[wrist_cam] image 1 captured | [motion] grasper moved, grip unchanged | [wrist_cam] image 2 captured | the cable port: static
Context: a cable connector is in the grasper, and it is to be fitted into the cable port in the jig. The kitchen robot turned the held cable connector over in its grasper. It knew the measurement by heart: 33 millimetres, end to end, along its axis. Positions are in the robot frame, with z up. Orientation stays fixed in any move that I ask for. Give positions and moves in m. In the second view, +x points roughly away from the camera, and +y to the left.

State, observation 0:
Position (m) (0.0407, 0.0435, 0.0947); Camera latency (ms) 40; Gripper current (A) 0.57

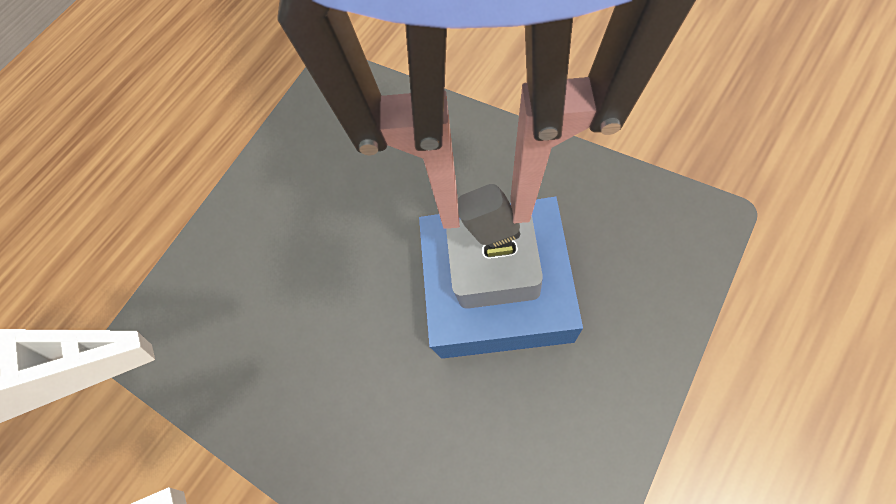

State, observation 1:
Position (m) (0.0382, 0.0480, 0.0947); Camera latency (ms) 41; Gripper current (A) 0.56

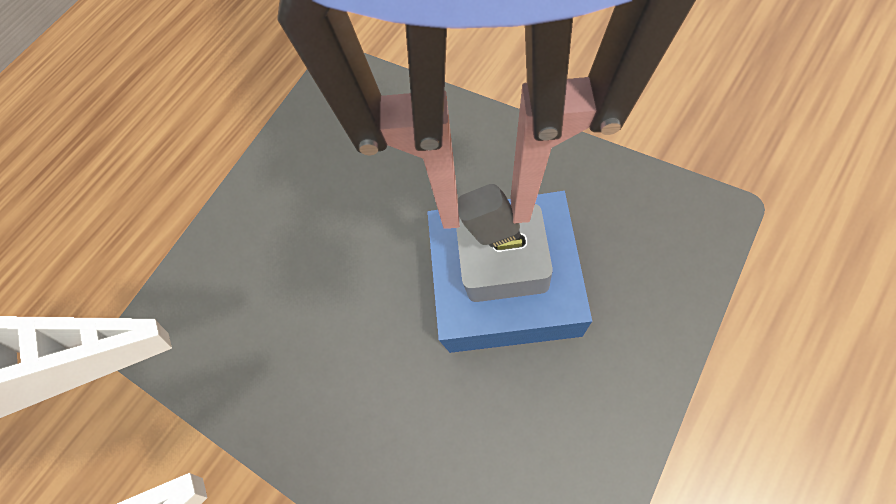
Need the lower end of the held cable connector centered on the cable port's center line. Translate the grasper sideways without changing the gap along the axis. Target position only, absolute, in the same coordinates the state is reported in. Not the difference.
(0.0418, 0.0457, 0.0947)

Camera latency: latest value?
41 ms

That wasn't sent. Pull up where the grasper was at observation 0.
(0.0407, 0.0435, 0.0947)
